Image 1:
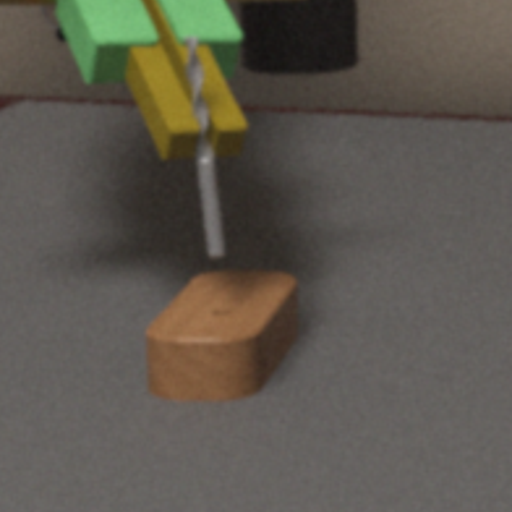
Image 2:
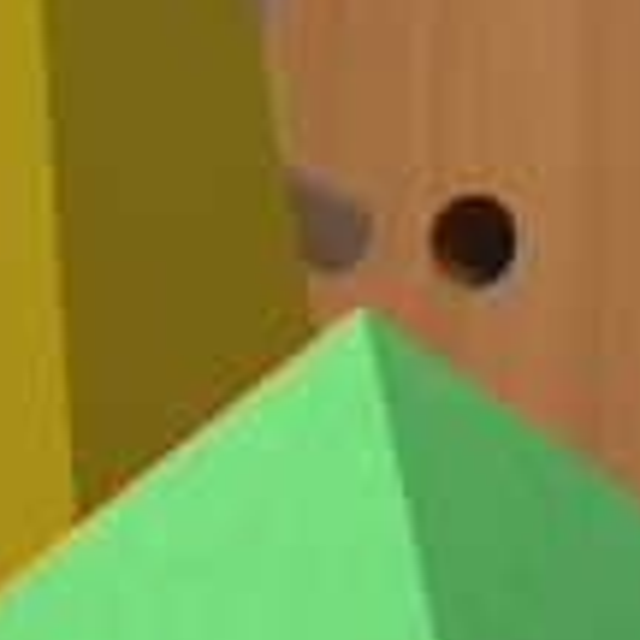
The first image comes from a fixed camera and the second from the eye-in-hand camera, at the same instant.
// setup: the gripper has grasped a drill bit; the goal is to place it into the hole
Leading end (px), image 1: (217, 255)
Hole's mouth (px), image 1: (221, 312)
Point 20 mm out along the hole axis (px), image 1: (219, 244)
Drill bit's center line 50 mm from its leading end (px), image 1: (196, 84)
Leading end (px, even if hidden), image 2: (334, 230)
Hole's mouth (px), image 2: (472, 242)
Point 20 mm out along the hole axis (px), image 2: (274, 176)
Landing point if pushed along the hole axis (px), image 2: (493, 279)
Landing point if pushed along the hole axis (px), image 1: (218, 310)

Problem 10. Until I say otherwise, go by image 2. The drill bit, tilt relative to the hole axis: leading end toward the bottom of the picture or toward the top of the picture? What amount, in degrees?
Can't tell exactly from this view: somewhere between 3° up and 26° down. I'd look again from closer, or from another side.

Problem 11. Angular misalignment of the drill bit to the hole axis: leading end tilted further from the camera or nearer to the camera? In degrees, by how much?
Unclear from this view: probably between 16° nearer and 16° further. A closer look or another angle would help.

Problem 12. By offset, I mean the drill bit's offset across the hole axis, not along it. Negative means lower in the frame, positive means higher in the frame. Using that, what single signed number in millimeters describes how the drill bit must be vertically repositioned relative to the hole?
+1.6 mm

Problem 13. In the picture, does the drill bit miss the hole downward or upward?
It misses downward in the picture.

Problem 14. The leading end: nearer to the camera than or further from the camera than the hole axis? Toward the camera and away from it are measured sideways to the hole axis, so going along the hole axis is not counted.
Nearer

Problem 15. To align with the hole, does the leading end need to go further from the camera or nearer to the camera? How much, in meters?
Further, 0.0018 m
